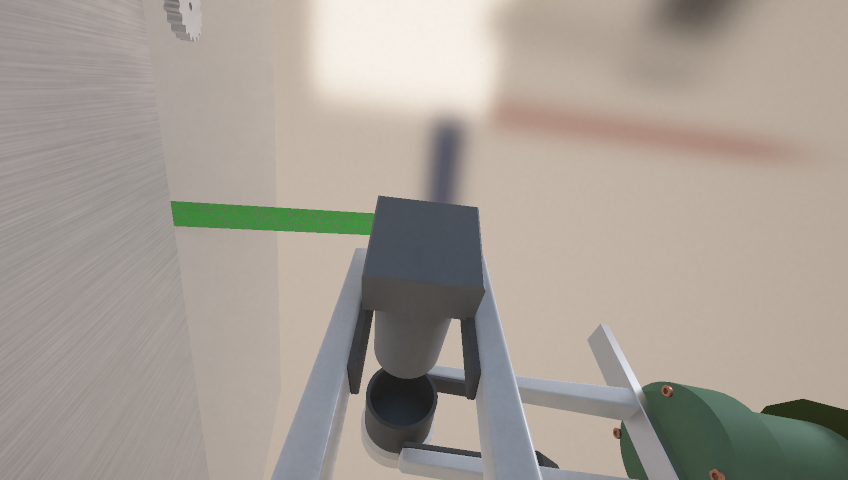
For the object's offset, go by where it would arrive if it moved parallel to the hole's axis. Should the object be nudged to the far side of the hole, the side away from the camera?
No
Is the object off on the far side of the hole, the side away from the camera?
Yes
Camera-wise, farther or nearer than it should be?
Farther
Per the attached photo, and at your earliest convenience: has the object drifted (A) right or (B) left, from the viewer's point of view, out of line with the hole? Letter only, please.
B
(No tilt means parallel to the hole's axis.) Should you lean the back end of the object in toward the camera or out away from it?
away
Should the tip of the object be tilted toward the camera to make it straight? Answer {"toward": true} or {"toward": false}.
{"toward": true}
